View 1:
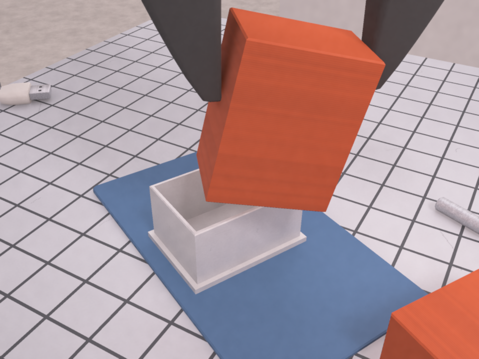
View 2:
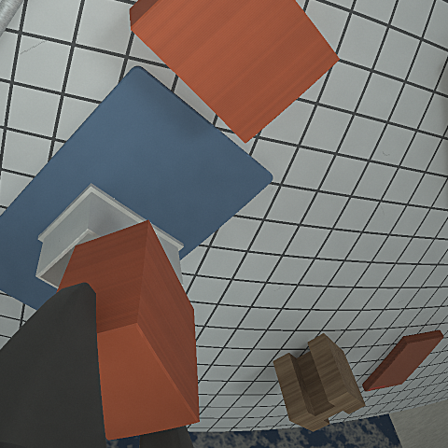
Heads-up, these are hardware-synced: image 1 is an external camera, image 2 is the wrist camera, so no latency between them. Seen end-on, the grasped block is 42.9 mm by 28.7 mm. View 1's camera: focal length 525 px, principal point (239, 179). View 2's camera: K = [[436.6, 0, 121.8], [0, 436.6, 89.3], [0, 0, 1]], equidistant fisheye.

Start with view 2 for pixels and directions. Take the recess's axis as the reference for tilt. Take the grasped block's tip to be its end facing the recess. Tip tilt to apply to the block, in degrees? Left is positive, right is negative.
+6°

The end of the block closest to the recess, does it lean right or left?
It leans right.

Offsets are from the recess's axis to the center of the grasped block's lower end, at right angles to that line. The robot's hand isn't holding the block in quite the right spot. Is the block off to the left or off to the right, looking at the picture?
It's off to the right.

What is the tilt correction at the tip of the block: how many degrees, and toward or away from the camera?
12° toward the camera

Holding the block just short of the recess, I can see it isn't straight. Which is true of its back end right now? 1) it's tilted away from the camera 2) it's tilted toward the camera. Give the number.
2

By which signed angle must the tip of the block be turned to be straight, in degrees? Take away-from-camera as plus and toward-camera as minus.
-12°

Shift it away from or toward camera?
Away

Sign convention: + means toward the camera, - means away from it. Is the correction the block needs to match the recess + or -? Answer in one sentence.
The correction is -.

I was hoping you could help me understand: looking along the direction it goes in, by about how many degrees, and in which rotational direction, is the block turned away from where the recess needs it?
24° clockwise

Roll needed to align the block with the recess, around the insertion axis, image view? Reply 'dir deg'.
ccw 24
